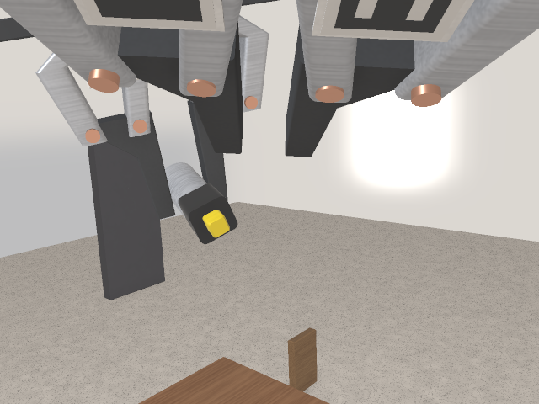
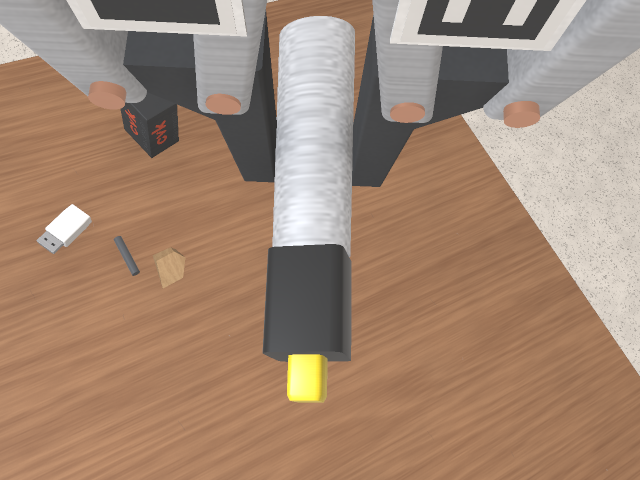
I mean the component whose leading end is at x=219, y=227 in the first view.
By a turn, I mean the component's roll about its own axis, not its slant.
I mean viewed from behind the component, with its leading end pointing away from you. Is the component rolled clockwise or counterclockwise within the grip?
Clockwise

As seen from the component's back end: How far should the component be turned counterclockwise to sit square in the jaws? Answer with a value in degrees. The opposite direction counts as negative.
14

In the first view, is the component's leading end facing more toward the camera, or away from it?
Toward
